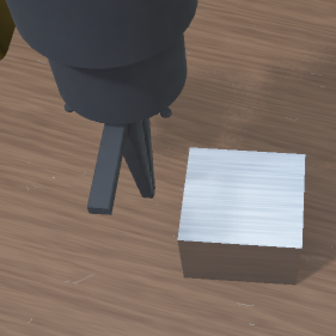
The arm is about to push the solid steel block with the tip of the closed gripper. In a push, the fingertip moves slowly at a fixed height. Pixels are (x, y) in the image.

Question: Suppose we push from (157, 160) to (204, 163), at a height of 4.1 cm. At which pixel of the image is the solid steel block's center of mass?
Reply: (243, 217)

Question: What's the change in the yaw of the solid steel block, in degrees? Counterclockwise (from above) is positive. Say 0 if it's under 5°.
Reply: -9
